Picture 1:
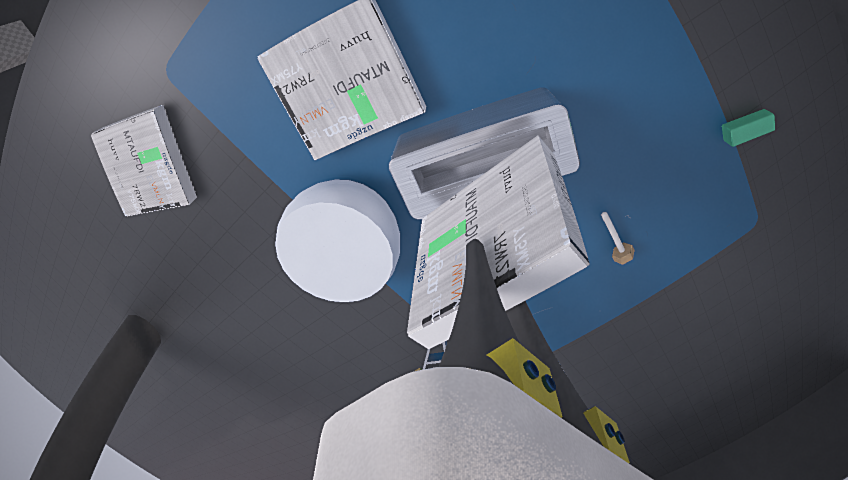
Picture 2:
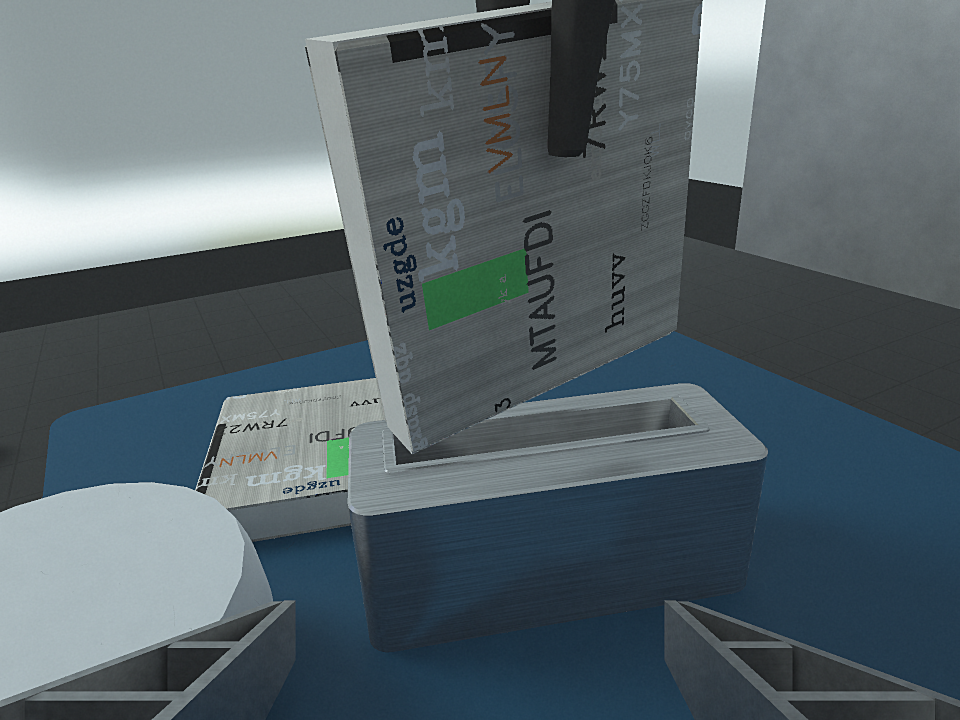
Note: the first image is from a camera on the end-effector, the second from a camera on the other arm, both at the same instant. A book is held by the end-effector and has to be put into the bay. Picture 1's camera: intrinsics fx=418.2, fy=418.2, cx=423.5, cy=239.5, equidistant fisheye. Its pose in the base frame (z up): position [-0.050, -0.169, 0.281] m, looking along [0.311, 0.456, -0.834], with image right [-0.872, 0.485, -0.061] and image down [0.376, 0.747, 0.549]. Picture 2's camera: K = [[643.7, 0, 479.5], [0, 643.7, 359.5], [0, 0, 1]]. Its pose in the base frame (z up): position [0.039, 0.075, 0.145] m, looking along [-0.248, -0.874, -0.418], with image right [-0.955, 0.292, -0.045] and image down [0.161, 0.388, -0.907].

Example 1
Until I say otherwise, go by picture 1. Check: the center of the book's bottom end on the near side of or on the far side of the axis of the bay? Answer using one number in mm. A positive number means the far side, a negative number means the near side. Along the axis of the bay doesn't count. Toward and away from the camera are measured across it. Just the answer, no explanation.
7
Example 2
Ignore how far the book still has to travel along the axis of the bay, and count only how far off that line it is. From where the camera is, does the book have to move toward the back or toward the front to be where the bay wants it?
front
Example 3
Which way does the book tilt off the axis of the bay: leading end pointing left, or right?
Right
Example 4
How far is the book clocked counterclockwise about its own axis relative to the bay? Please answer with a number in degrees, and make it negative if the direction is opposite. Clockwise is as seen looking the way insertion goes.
22
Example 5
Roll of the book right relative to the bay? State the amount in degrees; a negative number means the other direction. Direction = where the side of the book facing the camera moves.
-22
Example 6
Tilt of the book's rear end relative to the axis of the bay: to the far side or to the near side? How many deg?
7° to the far side
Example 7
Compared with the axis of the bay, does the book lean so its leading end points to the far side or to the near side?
Near side
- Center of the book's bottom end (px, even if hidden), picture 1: (485, 186)
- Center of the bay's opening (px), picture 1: (483, 160)
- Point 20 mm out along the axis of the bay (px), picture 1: (485, 174)
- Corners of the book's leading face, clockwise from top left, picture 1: (424, 217), (538, 135), (552, 152), (439, 230)
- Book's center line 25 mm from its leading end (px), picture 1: (487, 213)
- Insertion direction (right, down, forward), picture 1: [0.06, -0.55, 0.83]
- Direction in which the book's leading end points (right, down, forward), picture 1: [0.08, -0.66, 0.75]
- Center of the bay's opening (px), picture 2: (543, 428)
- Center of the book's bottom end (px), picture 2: (541, 376)
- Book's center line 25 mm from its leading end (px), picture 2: (536, 291)
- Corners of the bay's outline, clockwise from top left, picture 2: (392, 432), (670, 397), (696, 424), (395, 463)
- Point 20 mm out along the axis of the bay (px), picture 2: (543, 366)
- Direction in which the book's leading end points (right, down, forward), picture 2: [0.09, 0.84, 0.53]
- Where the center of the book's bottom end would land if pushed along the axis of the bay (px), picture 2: (541, 442)
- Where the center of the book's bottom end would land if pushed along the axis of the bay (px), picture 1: (483, 171)
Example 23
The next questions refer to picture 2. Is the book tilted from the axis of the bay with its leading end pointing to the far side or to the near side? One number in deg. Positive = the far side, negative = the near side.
8
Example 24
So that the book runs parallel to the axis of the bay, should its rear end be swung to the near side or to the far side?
Far side
